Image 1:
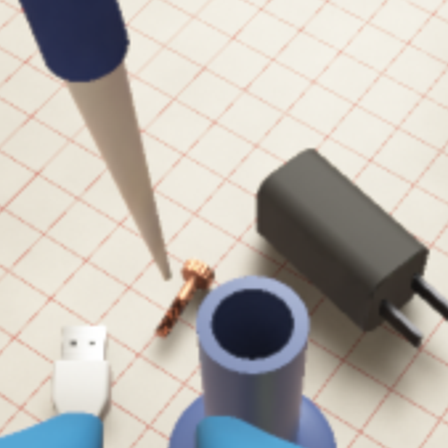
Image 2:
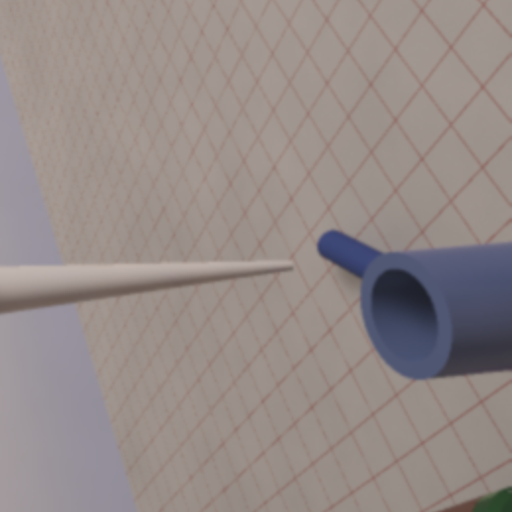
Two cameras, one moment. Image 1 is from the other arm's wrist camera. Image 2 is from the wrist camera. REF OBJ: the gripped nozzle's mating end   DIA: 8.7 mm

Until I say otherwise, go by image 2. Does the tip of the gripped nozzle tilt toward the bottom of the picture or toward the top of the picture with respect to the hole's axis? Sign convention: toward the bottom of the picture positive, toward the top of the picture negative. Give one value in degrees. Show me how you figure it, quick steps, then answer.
Tip at [291, 265]
50 mm back along its center line: [10, 289]
If it were straight, that would be at [16, 289]
The difference has a component of 1.5 px toward the top of the picture
At about 5.83 px/mm, that's 1.5 / 5.83 = 0.3 mm
Its back end leans asin(0.3 / 50) = 0° that way
=> 0

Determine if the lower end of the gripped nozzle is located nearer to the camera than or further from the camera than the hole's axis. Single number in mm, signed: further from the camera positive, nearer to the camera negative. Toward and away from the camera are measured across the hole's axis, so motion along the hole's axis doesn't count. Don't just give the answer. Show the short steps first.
Image 2: tip at [291, 265], hole at [402, 315]
Image 1: tip at [166, 276], hole at [252, 323]
Let g be the gap along the axis, d the offset away from image 2's camera, and s the offset downward in image 2
s ≈ -9.8 mm
In image 2 it looks 15.0 mm out along the axis: 0.8 g + 0.59 d + 0.02 s = 15.0
In image 1 it looks -14.9 mm across the axis (right is positive): -0.89 d + 0.46 s = -14.9
Solving: g = 10.4 mm, d = 11.7 mm
=> 11.7

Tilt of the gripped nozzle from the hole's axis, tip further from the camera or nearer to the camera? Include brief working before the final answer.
If it were straight, the gripped nozzle would be seen about 59° from end-on
It's seen about 66° from end-on
Its back end leans 66 - 59 = 7° further from the camera, so its tip points nearer to the camera
=> nearer
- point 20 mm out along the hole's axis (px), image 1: [252, 260]
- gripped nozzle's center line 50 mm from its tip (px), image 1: [96, 77]
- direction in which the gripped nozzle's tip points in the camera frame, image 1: [0.08, 0.36, 0.93]
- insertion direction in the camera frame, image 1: [-0.02, 0.41, 0.91]
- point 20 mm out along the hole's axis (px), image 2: [287, 325]
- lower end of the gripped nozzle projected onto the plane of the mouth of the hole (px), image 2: [345, 260]
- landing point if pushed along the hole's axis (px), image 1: [171, 307]

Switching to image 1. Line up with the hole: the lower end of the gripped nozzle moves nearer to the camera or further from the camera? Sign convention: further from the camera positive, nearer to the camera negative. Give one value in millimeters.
-4.4

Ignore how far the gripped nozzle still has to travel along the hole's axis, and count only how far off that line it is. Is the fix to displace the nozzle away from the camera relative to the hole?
No
